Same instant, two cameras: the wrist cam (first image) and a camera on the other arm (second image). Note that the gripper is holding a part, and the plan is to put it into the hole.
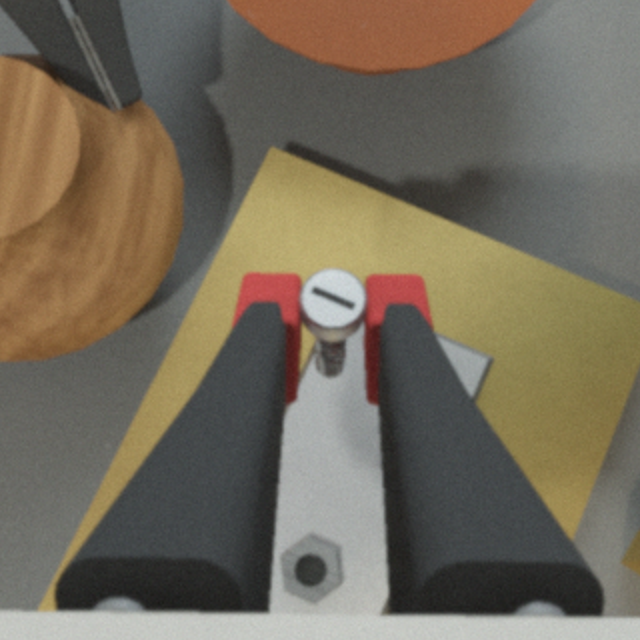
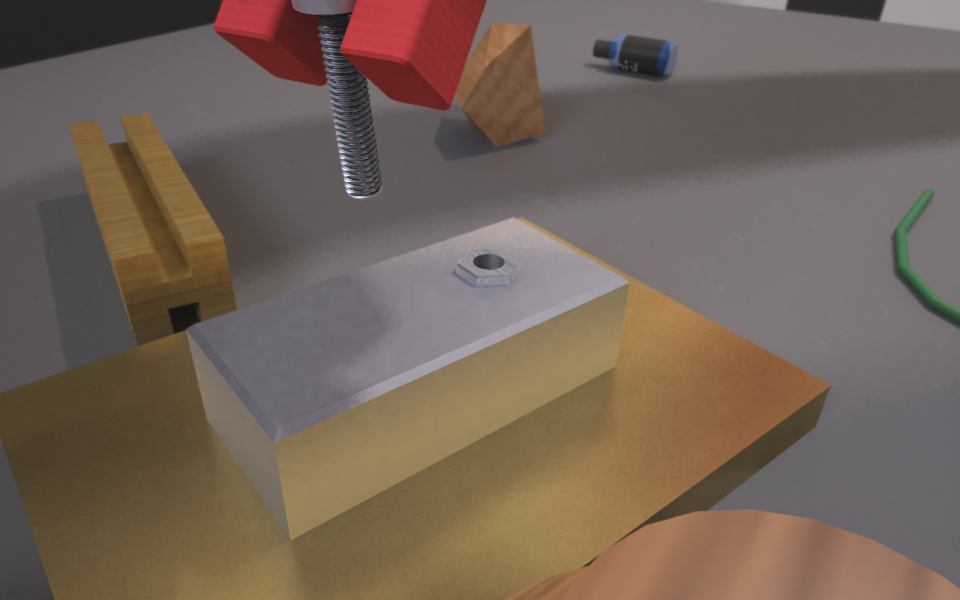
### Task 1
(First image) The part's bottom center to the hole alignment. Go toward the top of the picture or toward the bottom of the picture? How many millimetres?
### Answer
Down, 38.6 mm
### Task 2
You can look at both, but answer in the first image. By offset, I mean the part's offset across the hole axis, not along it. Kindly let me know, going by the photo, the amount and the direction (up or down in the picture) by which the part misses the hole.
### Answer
Up, 38.6 mm
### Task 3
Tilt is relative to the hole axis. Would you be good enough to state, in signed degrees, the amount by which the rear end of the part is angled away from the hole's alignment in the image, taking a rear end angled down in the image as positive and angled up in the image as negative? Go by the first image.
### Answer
-6.5°
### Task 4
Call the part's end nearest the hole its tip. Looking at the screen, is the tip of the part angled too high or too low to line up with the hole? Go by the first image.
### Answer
Too low
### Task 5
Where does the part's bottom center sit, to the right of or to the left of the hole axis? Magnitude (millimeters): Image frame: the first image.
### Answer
Right, 4.1 mm
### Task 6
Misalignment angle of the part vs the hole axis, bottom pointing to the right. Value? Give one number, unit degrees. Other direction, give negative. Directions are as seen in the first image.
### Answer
-0.9
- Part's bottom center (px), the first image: [329, 364]
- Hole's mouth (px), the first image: [310, 570]
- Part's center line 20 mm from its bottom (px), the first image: [331, 328]
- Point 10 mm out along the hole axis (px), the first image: [309, 568]
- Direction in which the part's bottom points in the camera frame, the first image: [-0.02, 0.36, 0.93]
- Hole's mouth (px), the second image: [488, 261]
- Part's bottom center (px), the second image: [364, 190]
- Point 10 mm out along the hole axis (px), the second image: [490, 221]
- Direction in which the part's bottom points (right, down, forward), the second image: [0.04, 0.79, 0.61]
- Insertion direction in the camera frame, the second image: [-0.03, 0.84, 0.54]
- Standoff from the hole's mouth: 30.7 mm
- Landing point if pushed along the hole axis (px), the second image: [374, 345]
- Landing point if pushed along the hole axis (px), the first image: [329, 394]
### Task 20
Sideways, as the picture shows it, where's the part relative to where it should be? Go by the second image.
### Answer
Too far left
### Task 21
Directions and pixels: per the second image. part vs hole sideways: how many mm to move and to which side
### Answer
23.0 mm, right
